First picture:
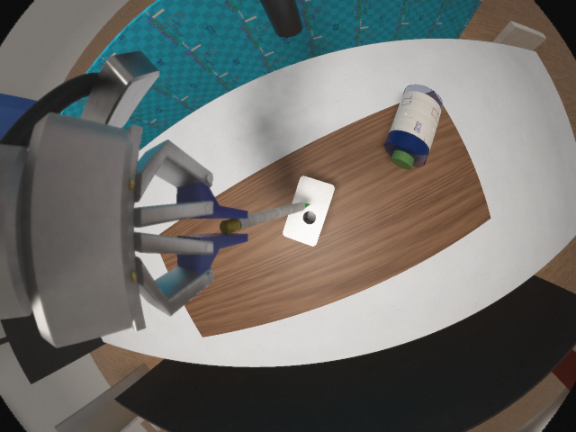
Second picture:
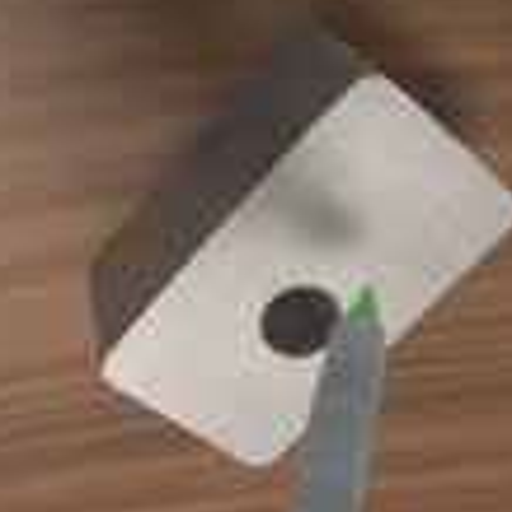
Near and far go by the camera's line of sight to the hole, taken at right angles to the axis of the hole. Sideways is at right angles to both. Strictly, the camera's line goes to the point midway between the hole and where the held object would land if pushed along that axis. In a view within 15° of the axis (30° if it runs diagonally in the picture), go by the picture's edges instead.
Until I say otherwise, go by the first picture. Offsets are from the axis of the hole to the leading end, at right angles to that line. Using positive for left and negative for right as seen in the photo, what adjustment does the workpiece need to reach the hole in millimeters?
+2 mm
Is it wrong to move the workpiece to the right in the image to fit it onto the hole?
Yes
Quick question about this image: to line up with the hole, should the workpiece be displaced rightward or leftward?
It should be displaced leftward.
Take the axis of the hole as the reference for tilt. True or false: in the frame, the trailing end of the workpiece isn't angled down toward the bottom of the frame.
False
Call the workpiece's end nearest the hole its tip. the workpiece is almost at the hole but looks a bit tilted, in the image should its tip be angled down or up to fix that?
its tip should be angled down.
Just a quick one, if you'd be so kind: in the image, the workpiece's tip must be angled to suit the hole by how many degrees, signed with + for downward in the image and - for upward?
+7°
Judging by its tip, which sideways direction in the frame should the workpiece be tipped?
Left
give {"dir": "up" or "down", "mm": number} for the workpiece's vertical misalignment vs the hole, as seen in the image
{"dir": "up", "mm": 16}
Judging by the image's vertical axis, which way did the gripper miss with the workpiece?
Up
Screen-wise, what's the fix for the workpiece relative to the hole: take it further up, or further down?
Take it further down on the screen.
